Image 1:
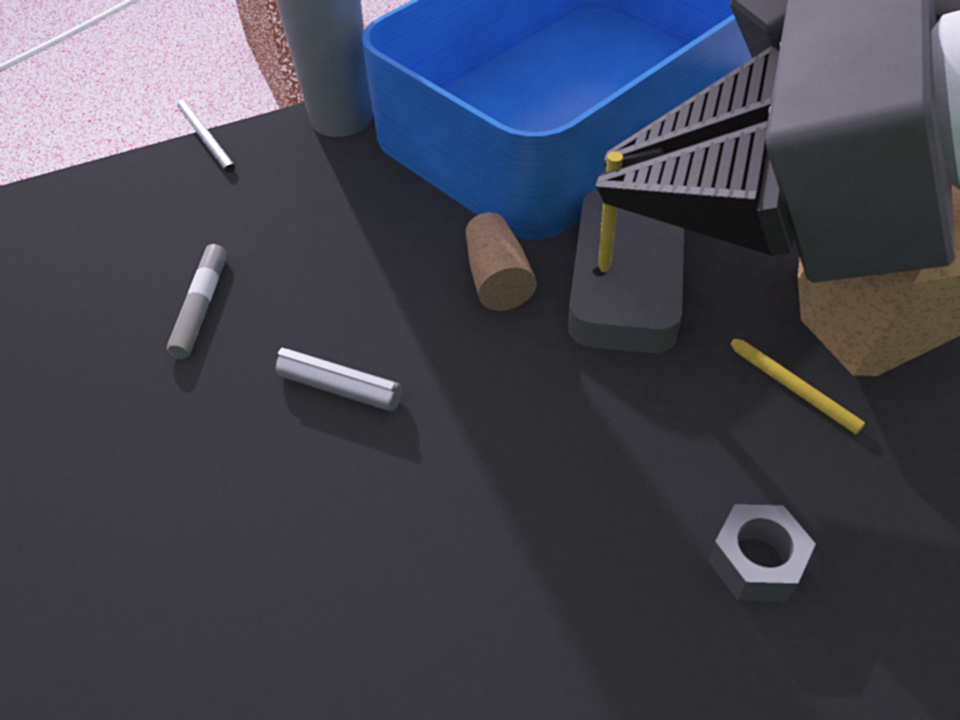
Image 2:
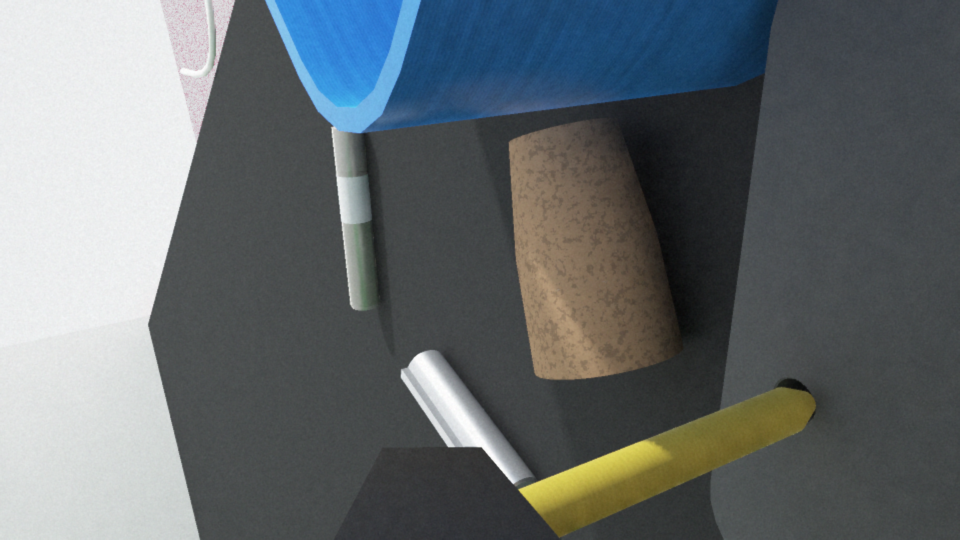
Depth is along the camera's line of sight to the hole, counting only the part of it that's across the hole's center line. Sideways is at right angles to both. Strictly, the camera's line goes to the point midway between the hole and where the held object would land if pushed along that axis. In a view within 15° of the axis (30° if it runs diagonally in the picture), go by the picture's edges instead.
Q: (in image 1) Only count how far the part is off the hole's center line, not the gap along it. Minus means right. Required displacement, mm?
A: 2 mm
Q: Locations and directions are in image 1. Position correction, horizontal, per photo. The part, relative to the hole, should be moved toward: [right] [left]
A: Left
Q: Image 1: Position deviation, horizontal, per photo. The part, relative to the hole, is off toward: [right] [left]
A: Right
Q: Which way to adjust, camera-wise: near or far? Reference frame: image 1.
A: Near.
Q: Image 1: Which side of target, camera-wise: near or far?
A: Far.
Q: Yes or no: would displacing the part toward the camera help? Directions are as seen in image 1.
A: Yes
